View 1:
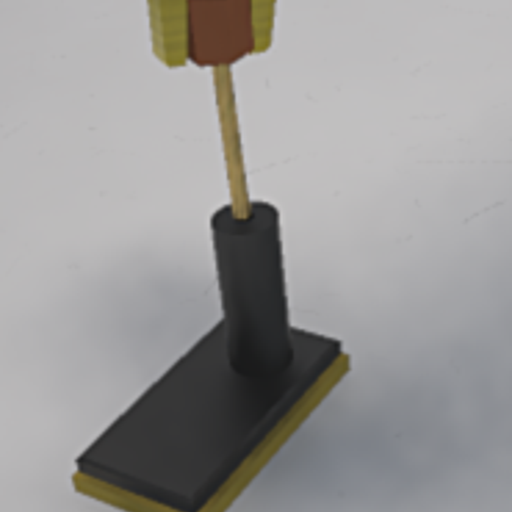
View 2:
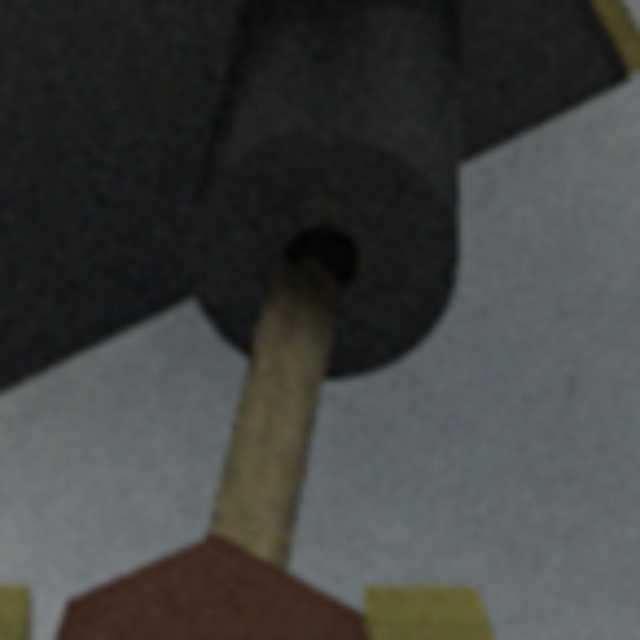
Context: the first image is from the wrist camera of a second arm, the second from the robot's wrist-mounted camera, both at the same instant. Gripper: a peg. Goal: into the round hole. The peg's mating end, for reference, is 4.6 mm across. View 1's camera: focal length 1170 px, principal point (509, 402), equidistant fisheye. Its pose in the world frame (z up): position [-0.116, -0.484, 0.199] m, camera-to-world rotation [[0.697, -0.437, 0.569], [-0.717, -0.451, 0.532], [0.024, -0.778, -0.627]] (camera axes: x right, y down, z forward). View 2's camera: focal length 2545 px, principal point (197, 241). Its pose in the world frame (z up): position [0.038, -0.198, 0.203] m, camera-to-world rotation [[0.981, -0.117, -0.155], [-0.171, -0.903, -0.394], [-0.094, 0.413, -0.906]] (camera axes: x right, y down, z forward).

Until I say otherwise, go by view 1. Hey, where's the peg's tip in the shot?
(242, 214)
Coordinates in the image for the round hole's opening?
(244, 217)
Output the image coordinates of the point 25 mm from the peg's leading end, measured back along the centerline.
(229, 124)
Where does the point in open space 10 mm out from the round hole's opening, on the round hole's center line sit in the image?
(240, 181)
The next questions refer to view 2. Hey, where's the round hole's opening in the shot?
(321, 259)
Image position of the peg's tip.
(302, 292)
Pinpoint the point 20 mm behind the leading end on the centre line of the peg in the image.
(269, 445)
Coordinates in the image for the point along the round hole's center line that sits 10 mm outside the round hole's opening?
(313, 329)
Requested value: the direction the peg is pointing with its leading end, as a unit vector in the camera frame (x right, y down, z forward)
[0.13, -0.41, 0.90]
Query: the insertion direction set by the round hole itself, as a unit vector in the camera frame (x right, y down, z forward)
[0.09, -0.41, 0.91]
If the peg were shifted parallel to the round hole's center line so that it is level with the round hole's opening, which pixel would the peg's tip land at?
(304, 279)
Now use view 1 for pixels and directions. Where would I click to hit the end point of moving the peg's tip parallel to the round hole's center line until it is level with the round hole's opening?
(243, 220)
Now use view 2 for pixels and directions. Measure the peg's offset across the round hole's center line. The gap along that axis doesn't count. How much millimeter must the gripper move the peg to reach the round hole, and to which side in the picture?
0.9 mm to the right
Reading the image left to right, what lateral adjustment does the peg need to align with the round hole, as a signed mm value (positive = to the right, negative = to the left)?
+0.9 mm
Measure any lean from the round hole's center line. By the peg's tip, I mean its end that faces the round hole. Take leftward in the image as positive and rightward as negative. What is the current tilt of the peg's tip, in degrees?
-2.0°
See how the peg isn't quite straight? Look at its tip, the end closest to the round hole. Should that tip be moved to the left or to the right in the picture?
Left
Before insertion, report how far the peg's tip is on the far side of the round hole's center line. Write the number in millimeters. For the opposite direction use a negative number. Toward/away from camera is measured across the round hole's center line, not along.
1.6
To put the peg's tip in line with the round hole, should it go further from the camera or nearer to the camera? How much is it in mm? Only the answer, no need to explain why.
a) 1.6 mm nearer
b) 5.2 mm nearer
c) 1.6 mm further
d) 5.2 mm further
a
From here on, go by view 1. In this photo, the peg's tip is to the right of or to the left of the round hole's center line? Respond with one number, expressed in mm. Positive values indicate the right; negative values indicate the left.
-0.5
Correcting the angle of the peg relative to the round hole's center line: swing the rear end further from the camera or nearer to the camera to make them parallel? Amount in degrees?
0.7° further
